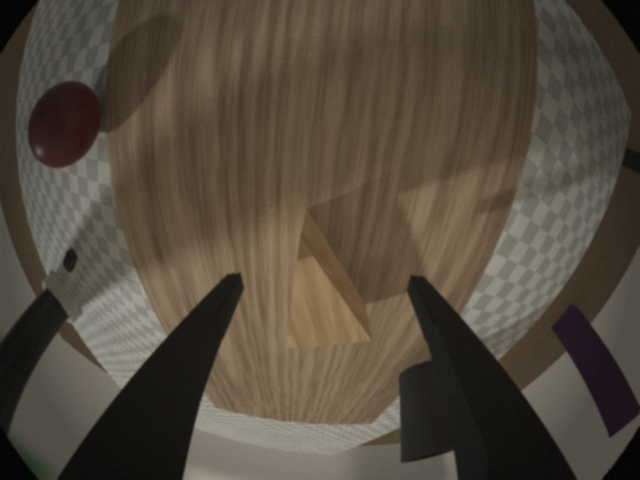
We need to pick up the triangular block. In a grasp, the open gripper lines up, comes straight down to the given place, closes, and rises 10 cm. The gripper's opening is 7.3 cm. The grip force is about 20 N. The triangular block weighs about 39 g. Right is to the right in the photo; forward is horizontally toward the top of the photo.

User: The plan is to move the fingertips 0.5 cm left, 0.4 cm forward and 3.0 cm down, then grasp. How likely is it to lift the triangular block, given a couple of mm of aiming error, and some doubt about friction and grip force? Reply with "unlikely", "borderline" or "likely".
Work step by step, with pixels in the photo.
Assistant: Open fingertips: [249, 240] and [385, 241]
Their height above the table: 1.0 cm
Way in: clear.
The fingers overlap it by 2.1 cm from their tips.
Width at the pads: 1.2 cm
Once gripped, the pads press on it about 20° from head-on.
Weight: about 39 g
Center of mass: [321, 299], 3.7 cm horizontally from the middle of where it's gripped
The pads can hold that.
Answer: likely
